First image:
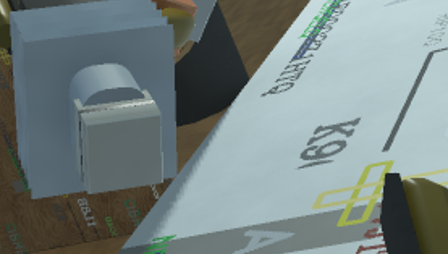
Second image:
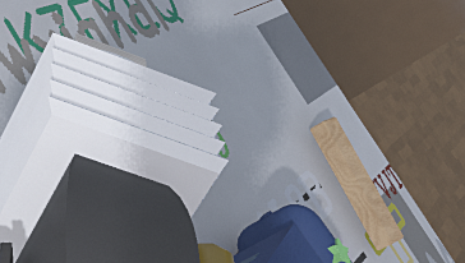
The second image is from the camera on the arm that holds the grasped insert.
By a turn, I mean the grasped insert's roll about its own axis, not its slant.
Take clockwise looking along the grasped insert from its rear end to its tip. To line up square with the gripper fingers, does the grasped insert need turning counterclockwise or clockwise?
counterclockwise
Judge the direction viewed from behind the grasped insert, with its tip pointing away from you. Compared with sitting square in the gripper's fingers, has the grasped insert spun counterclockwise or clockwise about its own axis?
clockwise
